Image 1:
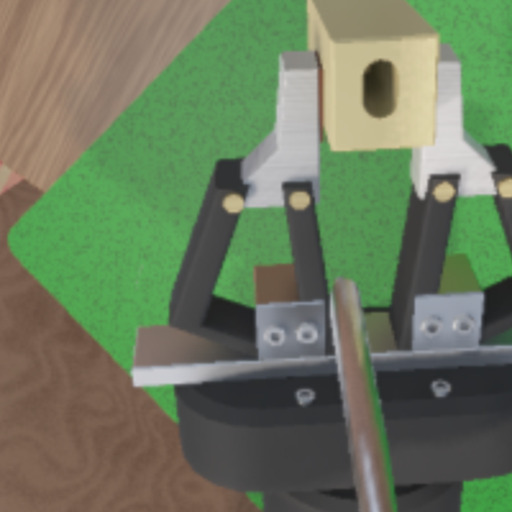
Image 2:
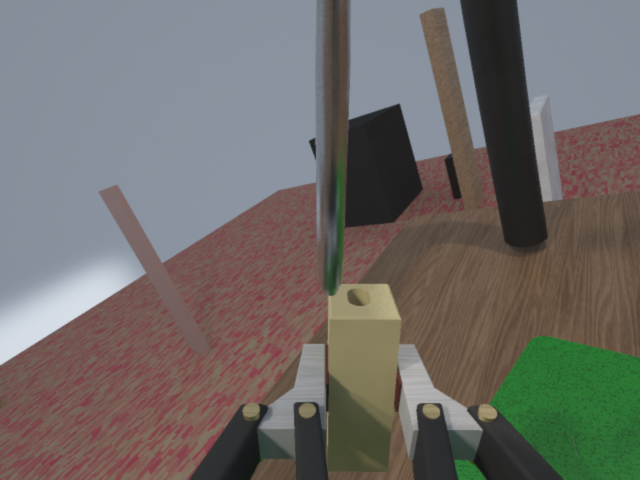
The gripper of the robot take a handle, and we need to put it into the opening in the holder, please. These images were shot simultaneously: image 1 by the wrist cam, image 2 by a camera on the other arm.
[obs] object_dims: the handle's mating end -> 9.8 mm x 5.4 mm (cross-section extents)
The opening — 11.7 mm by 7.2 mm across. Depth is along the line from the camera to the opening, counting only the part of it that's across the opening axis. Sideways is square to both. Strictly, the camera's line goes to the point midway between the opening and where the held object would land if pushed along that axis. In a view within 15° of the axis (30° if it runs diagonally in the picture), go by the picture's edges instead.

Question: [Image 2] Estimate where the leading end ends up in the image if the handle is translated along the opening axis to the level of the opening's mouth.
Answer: (329, 363)
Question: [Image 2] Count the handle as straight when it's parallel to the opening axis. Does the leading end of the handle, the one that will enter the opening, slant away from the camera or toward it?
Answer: away
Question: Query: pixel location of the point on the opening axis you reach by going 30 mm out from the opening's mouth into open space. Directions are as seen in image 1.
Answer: (405, 133)
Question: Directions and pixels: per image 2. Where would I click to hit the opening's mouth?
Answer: (358, 296)
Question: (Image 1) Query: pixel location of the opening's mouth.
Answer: (380, 89)
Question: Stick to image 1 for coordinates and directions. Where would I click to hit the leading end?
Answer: (342, 288)
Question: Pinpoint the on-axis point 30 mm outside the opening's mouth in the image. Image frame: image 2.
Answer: (362, 206)
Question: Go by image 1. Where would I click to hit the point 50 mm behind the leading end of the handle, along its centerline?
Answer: (375, 490)
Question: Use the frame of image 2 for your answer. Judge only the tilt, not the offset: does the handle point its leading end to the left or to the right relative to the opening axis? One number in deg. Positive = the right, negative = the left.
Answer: -1
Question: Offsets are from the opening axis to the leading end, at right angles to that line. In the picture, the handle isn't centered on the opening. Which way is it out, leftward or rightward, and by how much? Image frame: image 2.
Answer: Leftward, 7.6 mm
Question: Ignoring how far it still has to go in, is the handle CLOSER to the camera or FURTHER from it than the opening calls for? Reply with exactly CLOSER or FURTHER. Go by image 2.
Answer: CLOSER
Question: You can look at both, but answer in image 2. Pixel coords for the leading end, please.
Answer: (329, 287)
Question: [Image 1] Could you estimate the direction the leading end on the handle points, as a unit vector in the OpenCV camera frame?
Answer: [-0.05, -0.63, 0.77]
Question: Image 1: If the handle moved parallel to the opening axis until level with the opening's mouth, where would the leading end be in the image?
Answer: (332, 246)
